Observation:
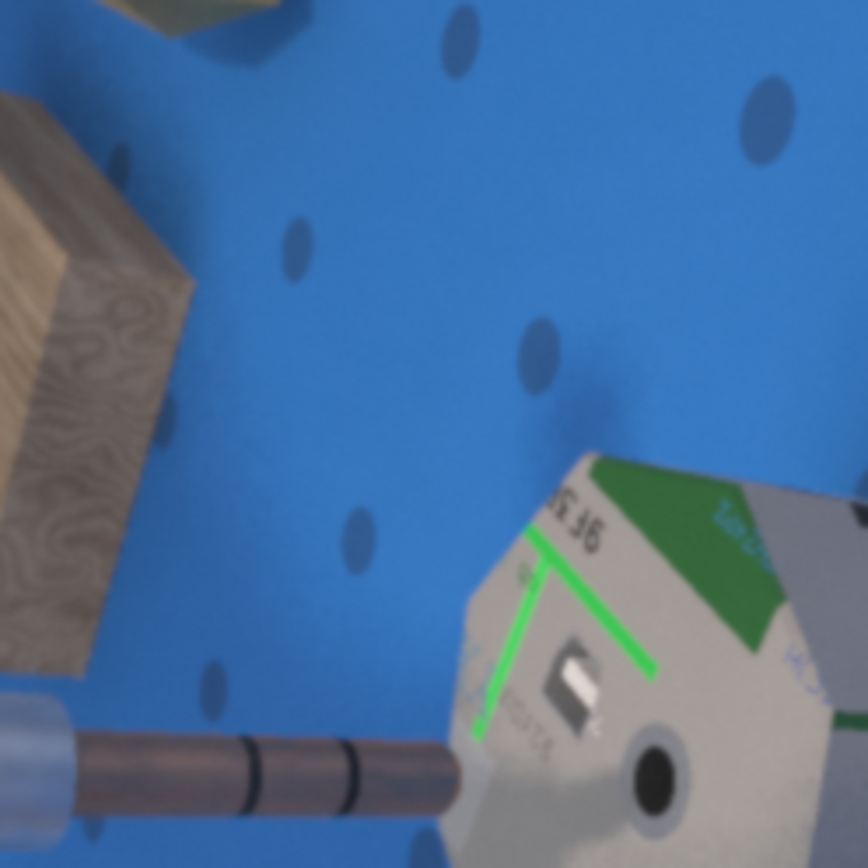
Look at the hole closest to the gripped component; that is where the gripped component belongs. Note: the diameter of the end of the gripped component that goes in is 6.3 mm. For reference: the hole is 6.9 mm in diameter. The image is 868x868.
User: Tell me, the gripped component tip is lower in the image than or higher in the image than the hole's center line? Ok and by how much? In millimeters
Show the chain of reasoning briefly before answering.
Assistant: Leading end at x=449, y=778, hole at x=654, y=781
Gap along the axis ≈ 22.2 mm
Pushed straight in, it lands at x=673, y=781
Its miss has a component of 0.2 px down in the image
Scale that way ≈ 10.53 px/mm
Offset = 0.2 / 10.53 = 0.0 mm
Final answer: 0.0 mm
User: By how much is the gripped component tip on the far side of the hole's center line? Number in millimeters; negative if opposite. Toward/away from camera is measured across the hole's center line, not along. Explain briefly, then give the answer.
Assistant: Leading end at x=449, y=778, hole at x=654, y=781
Gap along the axis ≈ 22.2 mm
Pushed straight in, it lands at x=673, y=781
Its miss has a component of 18.8 px towards the camera
Scale that way ≈ 6.33 px/mm
Offset = 18.8 / 6.33 = 3.0 mm
Final answer: -3.0
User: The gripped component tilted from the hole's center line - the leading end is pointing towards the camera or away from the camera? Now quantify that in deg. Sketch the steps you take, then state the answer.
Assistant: Leading end at x=449, y=778
30 mm back along its center line: x=46, y=772
If it were straight, that would be at x=48, y=773
The difference has a component of 1.9 px away from the camera
At about 5.5 px/mm, that's 1.9 / 5.5 = 0.3 mm
Its back end leans asin(0.3 / 30) = 1° that way, so its leading end points towards the camera
Final answer: Towards, 1°
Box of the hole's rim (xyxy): [633, 745, 676, 817]
